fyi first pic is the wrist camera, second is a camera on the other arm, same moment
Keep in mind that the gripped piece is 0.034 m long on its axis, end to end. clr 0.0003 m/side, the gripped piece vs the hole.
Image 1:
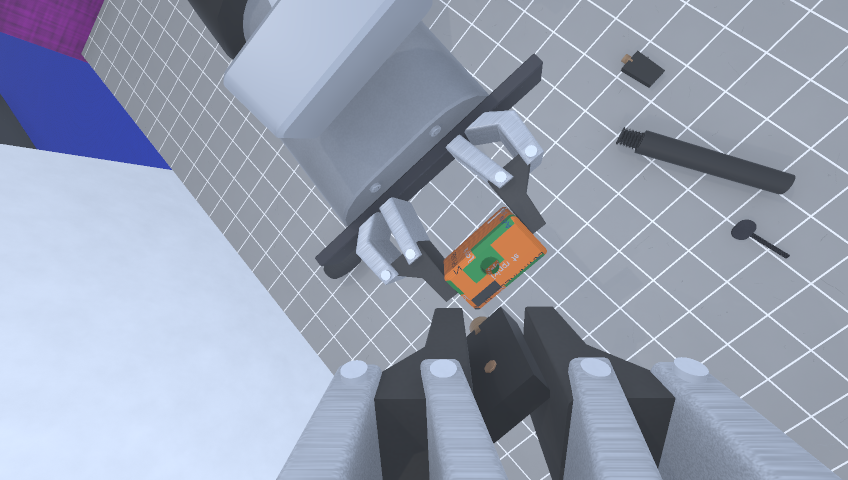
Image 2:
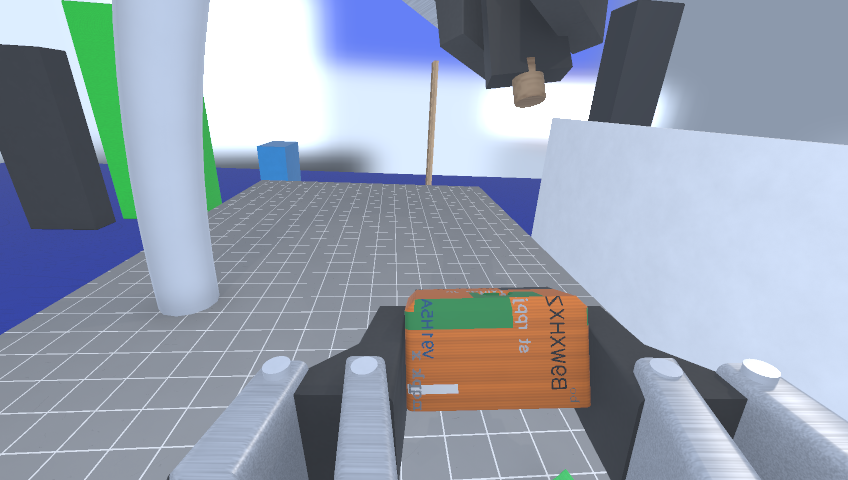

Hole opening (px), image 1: [490, 266]
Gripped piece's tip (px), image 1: [481, 327]
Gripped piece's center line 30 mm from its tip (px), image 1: [507, 394]
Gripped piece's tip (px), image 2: [530, 102]
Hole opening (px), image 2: [494, 293]
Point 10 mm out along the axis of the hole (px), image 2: [493, 250]
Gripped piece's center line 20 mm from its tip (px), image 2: [520, 13]
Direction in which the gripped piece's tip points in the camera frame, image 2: [0.11, 0.99, 0.00]
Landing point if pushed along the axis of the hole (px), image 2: [535, 294]
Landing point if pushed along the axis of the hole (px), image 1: [468, 271]

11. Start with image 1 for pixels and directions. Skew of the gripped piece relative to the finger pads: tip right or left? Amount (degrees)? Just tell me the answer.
Left, 3°

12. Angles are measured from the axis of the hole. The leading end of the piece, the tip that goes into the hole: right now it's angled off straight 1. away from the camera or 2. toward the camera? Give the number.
1

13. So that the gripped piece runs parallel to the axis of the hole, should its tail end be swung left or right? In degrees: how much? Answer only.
Left, 4°

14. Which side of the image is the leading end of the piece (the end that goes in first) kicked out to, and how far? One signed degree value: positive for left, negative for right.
4°
